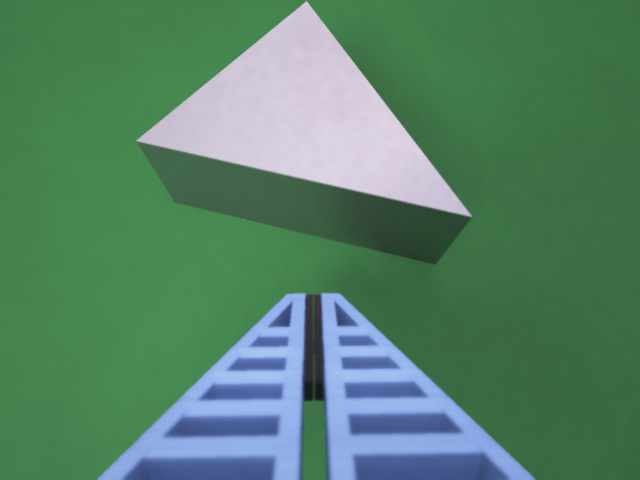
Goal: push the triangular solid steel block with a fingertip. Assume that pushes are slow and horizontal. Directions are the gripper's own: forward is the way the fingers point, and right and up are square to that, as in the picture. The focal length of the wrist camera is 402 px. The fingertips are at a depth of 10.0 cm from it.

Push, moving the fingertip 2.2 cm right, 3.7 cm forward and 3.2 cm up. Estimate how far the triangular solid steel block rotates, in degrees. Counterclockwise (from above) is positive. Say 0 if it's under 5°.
36

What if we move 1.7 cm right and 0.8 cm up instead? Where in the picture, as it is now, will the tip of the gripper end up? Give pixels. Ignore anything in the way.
(386, 272)

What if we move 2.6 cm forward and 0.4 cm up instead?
(313, 243)

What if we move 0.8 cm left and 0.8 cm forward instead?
(284, 285)

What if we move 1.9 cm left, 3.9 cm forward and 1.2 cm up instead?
(254, 204)

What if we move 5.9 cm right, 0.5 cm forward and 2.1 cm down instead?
(523, 353)
